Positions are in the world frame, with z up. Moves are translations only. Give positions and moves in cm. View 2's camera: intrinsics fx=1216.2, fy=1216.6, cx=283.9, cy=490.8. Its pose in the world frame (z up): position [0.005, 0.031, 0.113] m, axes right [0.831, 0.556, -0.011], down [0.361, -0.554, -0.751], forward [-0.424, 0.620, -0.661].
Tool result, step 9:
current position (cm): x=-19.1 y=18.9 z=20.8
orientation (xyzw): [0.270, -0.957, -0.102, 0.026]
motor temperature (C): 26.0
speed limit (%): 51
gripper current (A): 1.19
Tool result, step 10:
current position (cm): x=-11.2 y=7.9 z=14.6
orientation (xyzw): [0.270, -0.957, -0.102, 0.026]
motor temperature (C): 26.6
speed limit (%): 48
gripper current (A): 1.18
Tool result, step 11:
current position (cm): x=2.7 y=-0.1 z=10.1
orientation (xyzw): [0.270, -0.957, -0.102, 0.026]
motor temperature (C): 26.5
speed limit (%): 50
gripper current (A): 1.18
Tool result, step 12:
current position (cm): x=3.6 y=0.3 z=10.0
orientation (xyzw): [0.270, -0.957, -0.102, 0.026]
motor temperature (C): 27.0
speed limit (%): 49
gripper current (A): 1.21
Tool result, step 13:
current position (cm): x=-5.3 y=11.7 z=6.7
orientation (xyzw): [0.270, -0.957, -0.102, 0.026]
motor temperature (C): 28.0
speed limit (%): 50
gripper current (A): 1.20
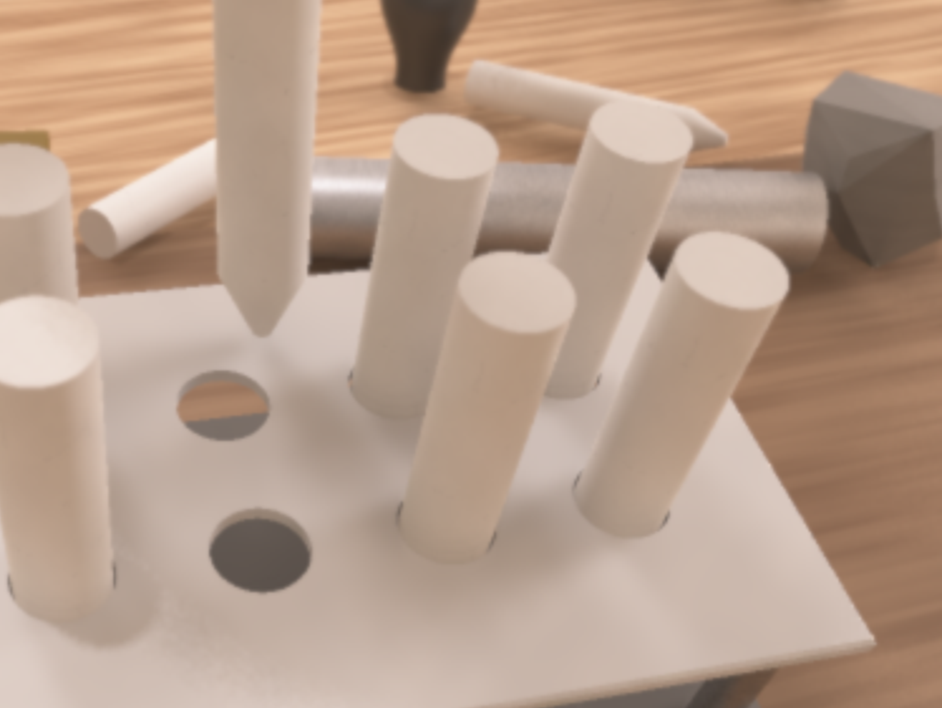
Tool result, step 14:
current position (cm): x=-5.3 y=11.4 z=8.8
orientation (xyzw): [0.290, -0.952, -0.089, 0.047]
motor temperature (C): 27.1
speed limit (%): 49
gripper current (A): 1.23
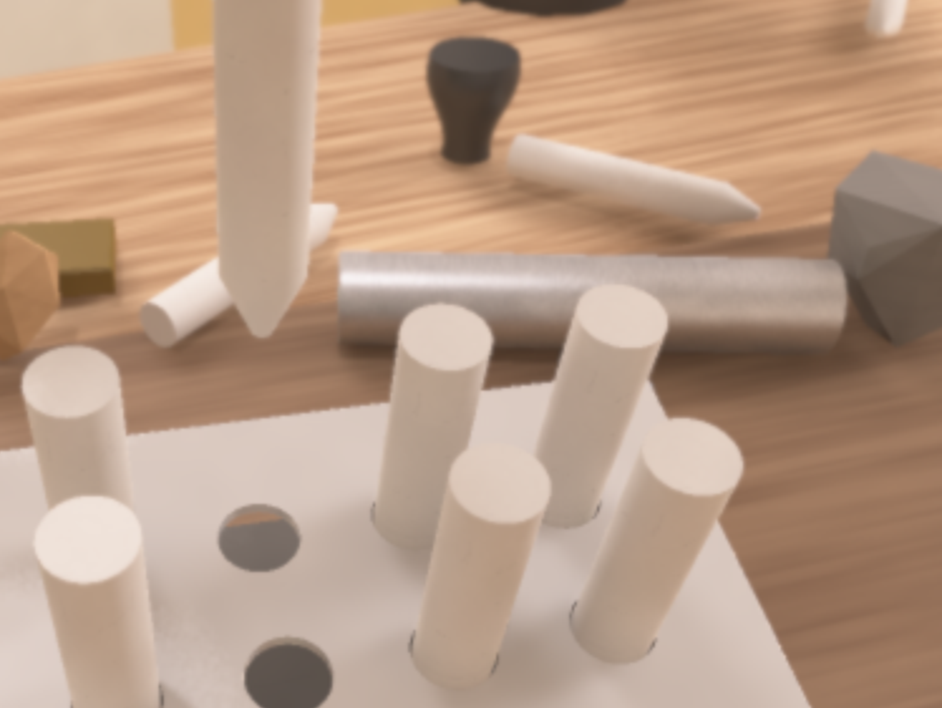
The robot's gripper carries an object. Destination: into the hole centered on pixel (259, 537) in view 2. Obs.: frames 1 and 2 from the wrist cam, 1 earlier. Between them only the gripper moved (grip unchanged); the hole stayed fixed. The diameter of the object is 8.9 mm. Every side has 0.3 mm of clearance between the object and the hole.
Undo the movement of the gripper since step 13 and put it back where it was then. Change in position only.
x=0.0 y=0.3 z=-2.1

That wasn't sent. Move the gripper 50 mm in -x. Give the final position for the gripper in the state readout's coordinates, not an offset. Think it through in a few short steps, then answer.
Now at x=-5.3 y=11.4 z=8.8
Move by x=-5.0 y=0.0 z=0.0
x: -5.3 - 5.0 = -10.3
y: 11.4 + 0.0 = 11.4
z: 8.8 + 0.0 = 8.8
Answer: x=-10.3 y=11.4 z=8.8

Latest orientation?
[0.290, -0.952, -0.089, 0.047]
